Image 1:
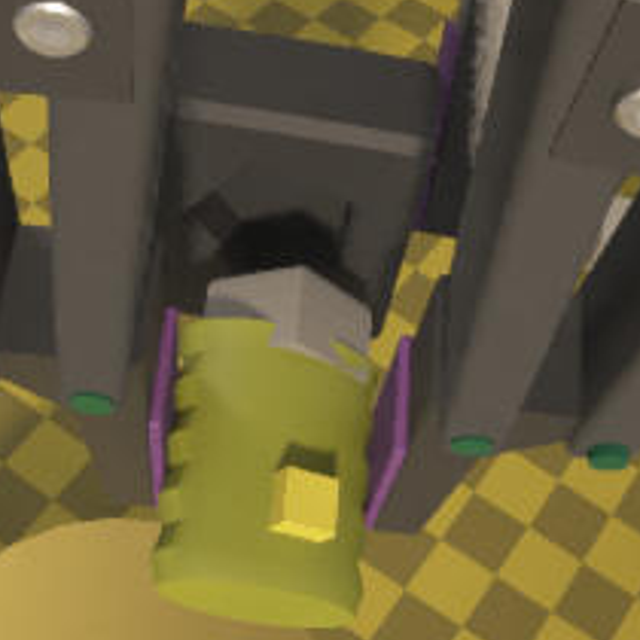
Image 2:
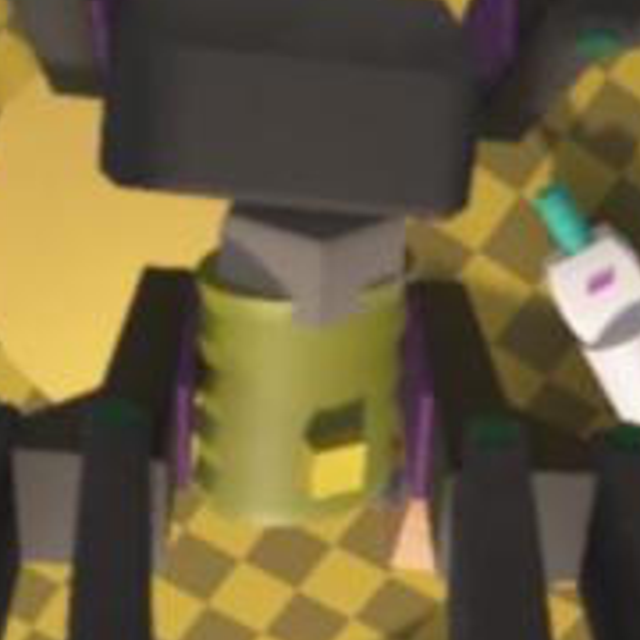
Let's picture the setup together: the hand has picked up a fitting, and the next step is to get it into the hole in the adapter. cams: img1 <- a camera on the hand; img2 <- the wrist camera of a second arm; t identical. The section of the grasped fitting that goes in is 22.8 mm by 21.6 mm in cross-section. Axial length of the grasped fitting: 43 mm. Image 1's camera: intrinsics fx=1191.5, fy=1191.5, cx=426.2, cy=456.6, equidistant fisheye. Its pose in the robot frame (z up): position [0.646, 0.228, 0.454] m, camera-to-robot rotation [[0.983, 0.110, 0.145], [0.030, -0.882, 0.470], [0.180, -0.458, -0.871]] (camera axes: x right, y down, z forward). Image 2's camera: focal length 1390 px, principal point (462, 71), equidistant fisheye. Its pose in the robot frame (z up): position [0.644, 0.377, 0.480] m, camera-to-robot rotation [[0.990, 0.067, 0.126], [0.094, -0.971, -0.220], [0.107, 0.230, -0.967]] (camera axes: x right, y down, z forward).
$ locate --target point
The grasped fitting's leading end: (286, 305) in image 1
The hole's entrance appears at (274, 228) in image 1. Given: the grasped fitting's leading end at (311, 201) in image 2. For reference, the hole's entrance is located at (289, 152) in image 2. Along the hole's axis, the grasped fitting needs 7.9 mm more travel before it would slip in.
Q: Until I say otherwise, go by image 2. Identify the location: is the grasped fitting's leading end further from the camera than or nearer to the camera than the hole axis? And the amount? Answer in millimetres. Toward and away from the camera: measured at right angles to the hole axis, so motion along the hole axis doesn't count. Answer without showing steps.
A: further, 6.7 mm
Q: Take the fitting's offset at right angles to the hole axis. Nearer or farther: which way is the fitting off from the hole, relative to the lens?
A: Farther
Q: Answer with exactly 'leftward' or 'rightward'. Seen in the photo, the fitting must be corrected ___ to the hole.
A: leftward
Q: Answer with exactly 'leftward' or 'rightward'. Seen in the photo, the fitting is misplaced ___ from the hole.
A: rightward
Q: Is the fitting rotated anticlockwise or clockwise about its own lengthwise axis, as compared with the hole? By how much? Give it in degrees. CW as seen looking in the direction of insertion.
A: clockwise, 24 degrees
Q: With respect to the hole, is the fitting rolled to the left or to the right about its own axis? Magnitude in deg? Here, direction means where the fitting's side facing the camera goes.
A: right, 24 degrees
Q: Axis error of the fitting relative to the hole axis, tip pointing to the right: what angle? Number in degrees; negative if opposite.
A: -3
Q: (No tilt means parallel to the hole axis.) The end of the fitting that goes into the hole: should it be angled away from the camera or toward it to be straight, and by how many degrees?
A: Away from the camera, 6°
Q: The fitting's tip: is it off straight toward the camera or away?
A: Toward, by 6°.
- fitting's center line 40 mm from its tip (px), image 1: (258, 584)
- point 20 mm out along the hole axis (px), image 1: (251, 349)
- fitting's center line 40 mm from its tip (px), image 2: (295, 468)
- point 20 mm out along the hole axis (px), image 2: (272, 310)
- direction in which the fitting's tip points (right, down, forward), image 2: [0.10, -0.94, -0.32]
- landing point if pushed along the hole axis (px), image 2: (318, 139)
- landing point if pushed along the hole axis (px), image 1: (294, 260)
